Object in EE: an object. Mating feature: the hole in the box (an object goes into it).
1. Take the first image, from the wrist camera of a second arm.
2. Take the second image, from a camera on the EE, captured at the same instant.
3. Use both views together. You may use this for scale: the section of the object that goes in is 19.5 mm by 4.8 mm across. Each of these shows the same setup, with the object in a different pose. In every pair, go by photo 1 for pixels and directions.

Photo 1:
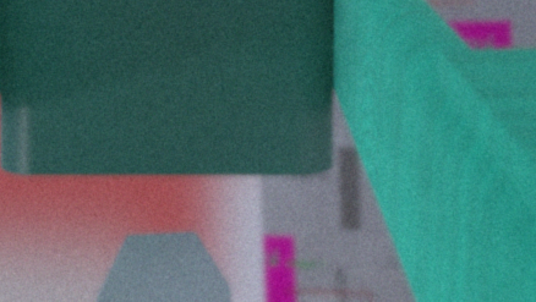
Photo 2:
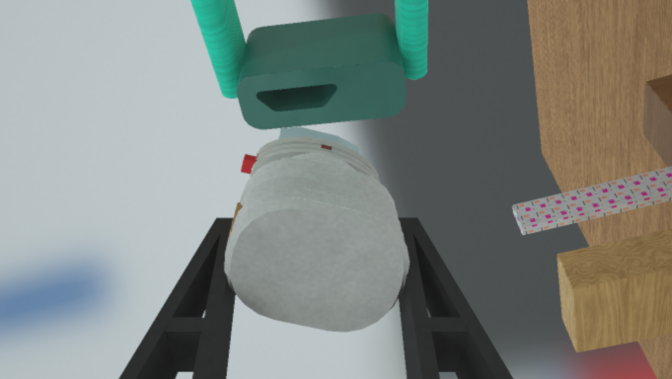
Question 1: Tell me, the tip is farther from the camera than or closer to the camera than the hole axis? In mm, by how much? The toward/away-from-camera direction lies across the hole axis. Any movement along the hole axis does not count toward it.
farther, 3.6 mm

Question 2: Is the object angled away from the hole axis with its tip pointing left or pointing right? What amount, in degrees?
left, 1 degree

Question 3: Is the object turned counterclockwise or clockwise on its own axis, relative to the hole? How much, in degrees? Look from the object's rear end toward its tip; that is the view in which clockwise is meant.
clockwise, 21 degrees

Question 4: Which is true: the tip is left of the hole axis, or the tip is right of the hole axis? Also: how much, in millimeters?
right, 5.2 mm

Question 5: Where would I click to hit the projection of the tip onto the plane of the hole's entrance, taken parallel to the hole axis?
(159, 151)

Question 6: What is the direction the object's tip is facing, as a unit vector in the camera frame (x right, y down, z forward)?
[-0.05, -0.96, 0.28]

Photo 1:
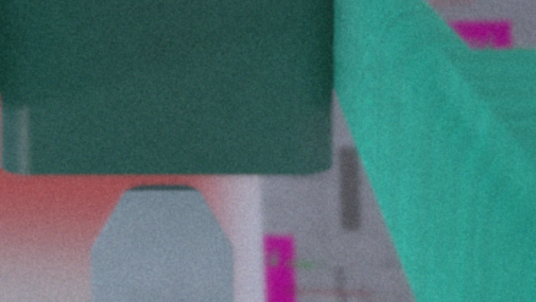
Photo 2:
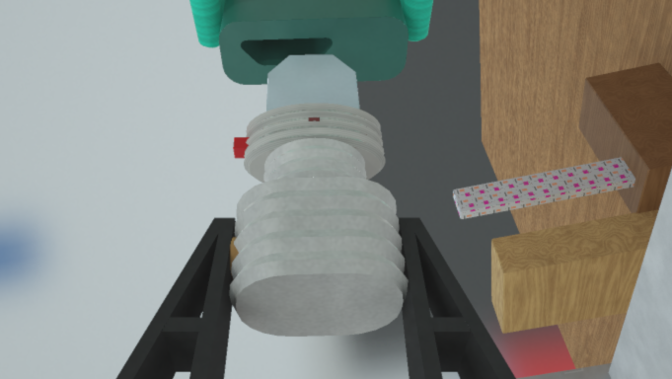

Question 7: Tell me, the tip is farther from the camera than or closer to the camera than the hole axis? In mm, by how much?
closer, 0.8 mm

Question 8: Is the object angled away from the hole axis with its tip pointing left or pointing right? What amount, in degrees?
0 degrees

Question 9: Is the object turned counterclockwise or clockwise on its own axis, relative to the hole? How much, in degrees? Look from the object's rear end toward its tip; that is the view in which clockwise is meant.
clockwise, 1 degree

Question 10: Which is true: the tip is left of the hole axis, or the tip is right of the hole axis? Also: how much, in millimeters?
right, 5.6 mm

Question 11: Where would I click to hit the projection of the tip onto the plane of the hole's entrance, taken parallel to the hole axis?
(162, 159)

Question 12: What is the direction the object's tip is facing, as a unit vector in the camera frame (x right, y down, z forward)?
[0.00, -0.99, -0.11]
